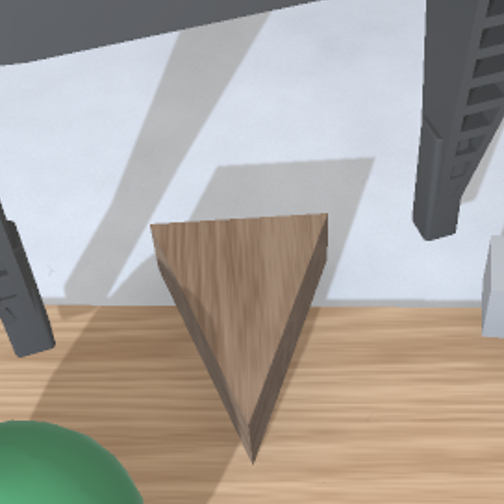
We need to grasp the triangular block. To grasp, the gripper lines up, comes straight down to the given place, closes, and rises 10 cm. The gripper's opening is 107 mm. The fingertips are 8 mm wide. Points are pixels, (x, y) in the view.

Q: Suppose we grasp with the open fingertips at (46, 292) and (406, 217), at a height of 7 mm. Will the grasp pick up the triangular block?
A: Yes
